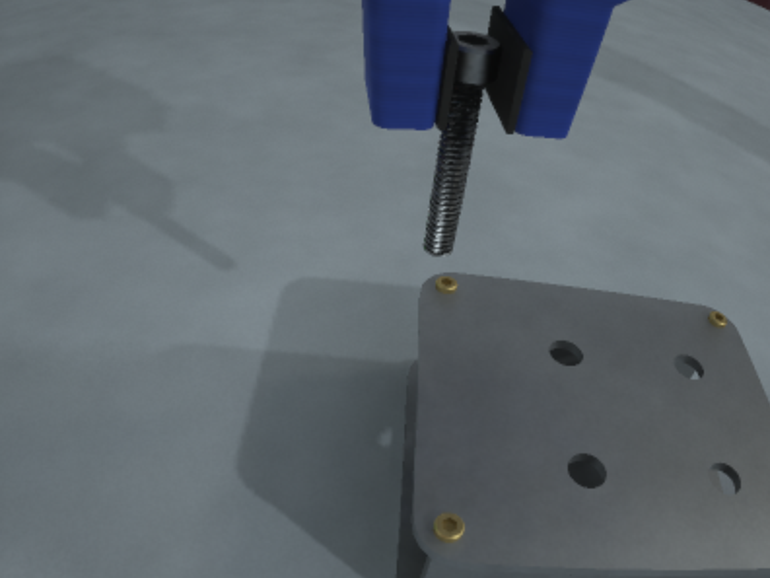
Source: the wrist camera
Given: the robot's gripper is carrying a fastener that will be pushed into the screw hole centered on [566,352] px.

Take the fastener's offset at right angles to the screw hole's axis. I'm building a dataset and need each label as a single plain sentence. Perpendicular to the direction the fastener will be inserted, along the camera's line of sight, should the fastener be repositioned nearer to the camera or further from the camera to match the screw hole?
It should be repositioned nearer to the camera.
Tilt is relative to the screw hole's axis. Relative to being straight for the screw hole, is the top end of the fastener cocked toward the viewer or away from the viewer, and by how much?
Toward the viewer, 3°
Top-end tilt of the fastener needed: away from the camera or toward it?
The top end needs tilting 3° away from the camera.
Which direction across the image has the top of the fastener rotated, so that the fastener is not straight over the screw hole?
Right
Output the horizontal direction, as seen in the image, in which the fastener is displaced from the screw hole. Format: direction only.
left
